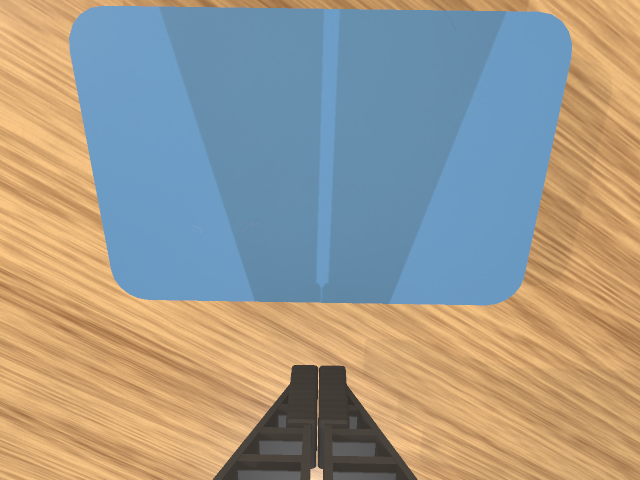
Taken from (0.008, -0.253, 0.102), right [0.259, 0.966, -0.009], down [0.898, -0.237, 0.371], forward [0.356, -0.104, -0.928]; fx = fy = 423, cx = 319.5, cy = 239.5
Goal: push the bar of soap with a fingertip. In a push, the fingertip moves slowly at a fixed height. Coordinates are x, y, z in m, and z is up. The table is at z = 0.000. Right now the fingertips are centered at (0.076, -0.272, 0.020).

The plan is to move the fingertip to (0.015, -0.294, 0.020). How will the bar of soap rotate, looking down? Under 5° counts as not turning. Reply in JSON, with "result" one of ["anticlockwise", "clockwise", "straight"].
{"result": "clockwise"}
